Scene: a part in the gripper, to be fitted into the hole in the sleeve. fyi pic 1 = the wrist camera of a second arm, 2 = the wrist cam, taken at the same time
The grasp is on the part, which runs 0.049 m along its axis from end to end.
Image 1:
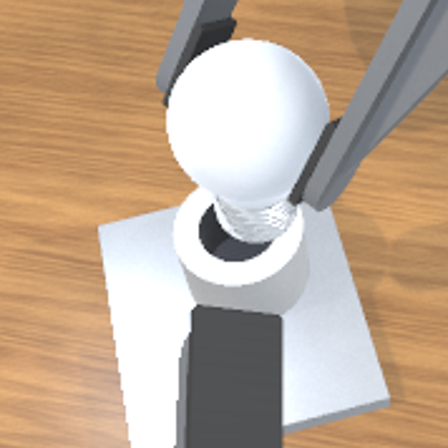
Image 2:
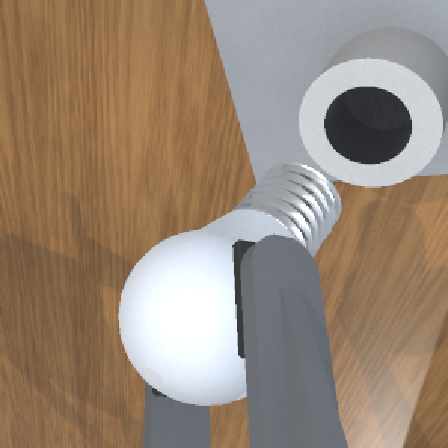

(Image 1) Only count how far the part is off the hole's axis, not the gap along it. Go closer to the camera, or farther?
Farther.
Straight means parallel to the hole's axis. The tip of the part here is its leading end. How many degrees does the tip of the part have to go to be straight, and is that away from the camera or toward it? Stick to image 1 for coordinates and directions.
9°, toward the camera
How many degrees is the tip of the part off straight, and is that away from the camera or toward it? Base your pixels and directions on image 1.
9°, away from the camera
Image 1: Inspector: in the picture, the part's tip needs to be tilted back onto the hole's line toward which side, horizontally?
Right
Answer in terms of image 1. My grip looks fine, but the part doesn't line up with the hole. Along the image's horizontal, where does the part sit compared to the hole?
To the right of it.
